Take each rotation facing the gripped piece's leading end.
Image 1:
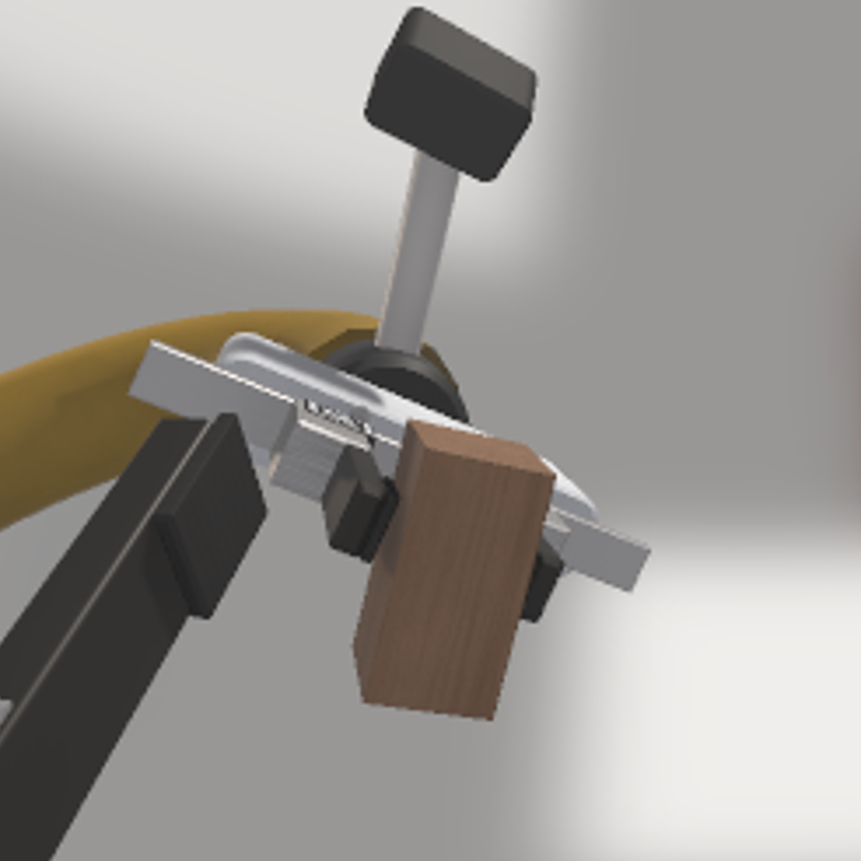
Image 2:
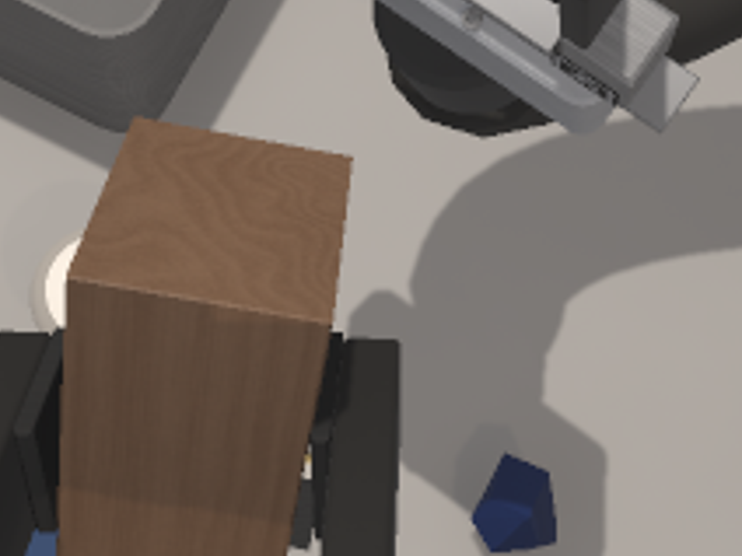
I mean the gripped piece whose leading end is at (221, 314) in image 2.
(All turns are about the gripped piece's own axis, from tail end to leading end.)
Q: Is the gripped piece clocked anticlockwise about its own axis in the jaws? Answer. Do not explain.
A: Yes

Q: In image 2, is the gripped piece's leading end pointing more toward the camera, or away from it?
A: Away
